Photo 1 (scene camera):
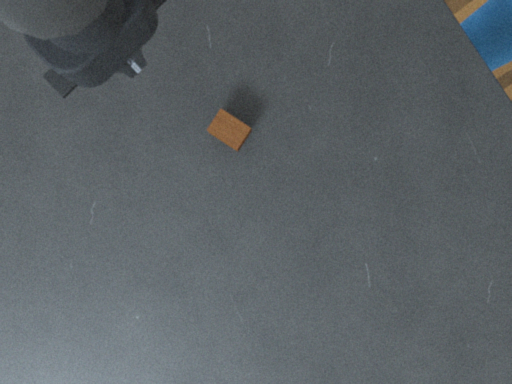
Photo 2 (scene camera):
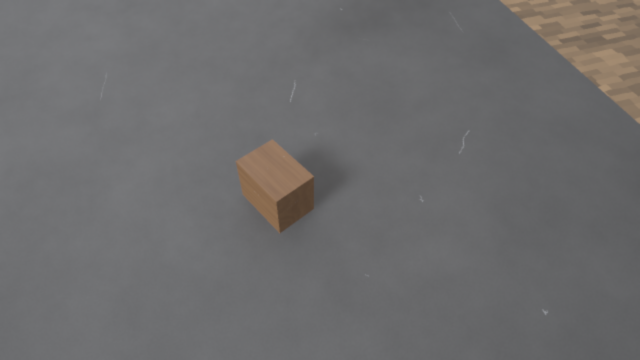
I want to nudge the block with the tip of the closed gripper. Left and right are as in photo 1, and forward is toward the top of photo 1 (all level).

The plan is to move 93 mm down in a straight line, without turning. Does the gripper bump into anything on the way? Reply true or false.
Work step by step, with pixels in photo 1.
Path of the gripper's tip: (134, 66) to (153, 86)
Height above the table: 101 mm to 8 mm
Nothing is in the way.
Answer: false
